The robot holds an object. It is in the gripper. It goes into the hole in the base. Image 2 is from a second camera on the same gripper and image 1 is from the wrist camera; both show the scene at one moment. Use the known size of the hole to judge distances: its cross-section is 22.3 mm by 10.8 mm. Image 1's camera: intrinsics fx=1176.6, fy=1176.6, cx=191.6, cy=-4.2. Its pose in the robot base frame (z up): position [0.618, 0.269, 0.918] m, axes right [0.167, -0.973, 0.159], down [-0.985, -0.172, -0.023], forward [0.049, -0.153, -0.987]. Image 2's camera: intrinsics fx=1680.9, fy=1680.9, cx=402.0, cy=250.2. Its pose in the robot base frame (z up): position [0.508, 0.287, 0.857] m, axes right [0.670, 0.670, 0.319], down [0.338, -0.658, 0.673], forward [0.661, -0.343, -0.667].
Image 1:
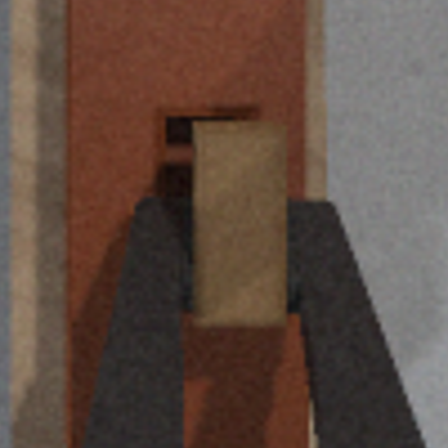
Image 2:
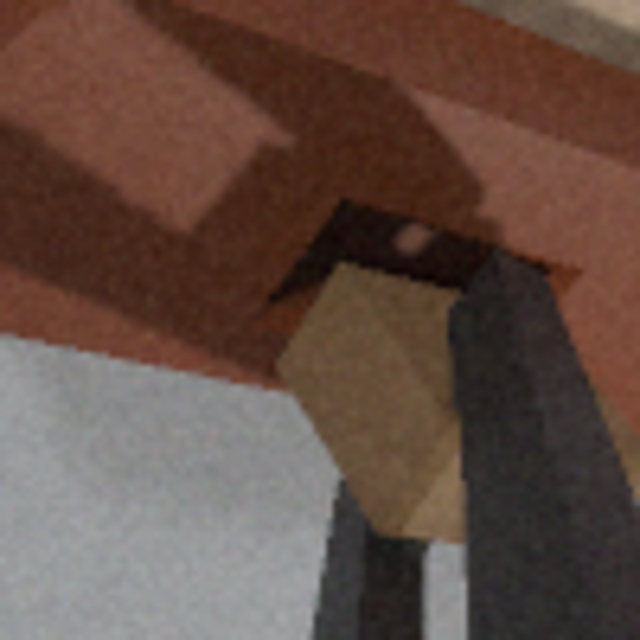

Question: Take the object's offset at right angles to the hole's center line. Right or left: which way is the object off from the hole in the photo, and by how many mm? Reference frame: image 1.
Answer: Right, 3 mm
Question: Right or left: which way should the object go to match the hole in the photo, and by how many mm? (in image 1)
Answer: Left, 3 mm
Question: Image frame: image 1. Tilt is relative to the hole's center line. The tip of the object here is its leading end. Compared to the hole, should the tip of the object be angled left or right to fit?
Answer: Left.
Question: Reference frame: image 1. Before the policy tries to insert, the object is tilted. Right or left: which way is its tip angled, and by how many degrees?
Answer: Right, 8 degrees
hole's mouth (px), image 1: (208, 205)
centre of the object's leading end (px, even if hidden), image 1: (232, 206)
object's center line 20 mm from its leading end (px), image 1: (241, 225)
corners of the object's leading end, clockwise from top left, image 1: (200, 128), (264, 128), (263, 285), (199, 285)
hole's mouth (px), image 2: (422, 297)
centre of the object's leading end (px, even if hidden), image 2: (407, 331)
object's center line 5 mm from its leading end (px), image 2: (435, 370)
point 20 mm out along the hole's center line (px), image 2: (512, 488)
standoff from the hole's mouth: 1 mm
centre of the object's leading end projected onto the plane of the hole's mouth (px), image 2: (402, 320)
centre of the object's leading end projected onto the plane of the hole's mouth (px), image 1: (230, 205)
